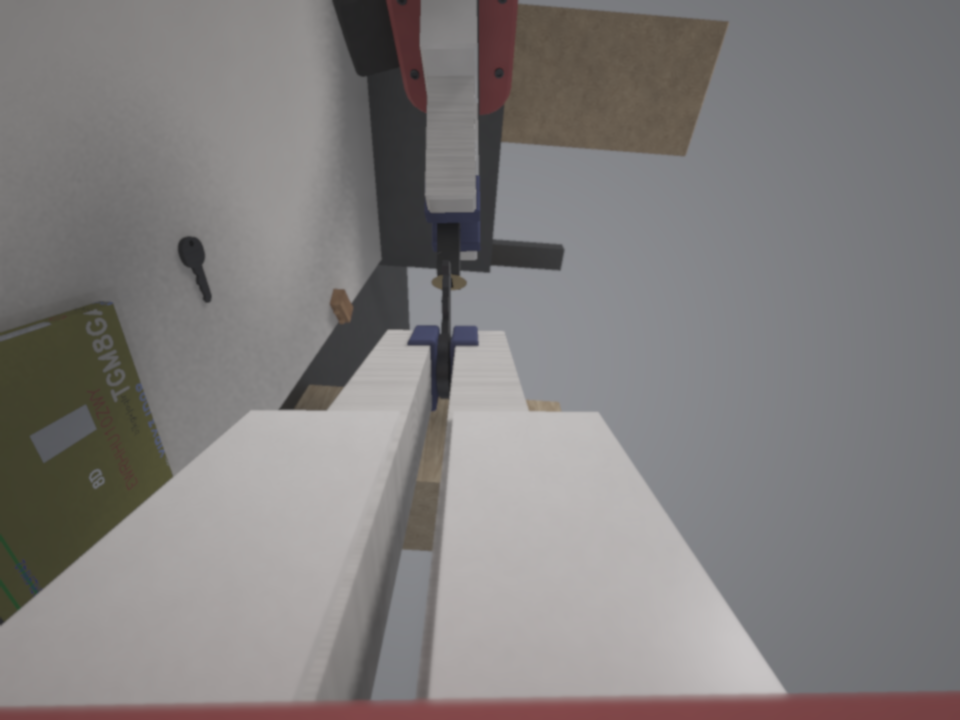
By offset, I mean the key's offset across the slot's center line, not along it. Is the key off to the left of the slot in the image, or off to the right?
It's off to the left.
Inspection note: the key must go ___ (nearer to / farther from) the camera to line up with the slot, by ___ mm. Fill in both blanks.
Farther from, 28 mm
